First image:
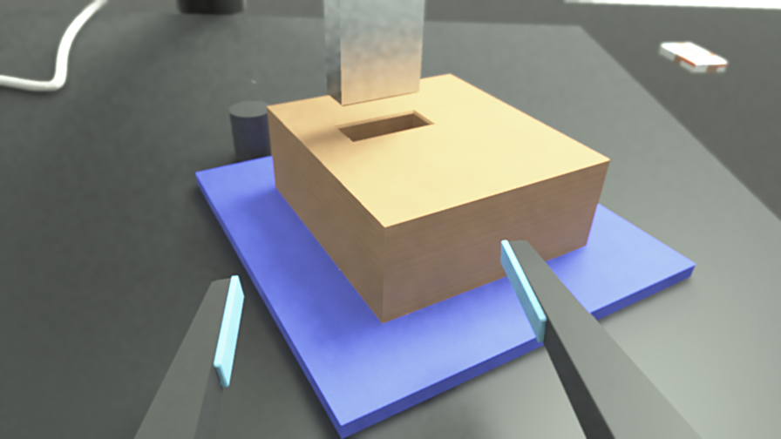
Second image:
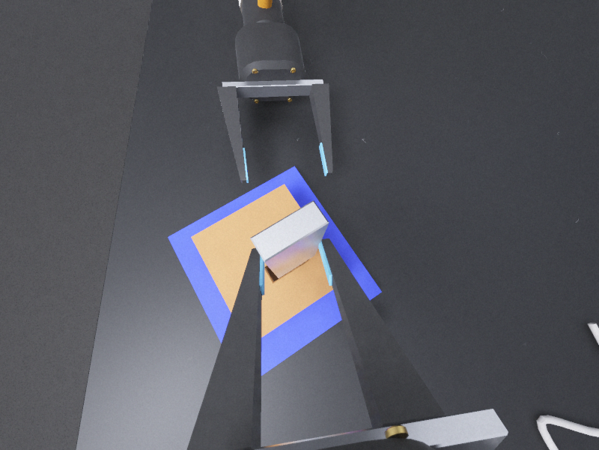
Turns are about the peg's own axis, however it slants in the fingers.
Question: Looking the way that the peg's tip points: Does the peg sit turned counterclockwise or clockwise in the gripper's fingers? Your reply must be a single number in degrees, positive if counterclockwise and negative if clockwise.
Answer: 24
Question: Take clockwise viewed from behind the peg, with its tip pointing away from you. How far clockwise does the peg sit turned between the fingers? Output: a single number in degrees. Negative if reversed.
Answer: -24
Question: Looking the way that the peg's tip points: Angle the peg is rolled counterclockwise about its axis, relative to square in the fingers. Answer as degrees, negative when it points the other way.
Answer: 24
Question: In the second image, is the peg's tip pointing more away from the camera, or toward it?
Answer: Away
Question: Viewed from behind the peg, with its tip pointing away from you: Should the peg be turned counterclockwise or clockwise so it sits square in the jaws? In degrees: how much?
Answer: Clockwise, 24°
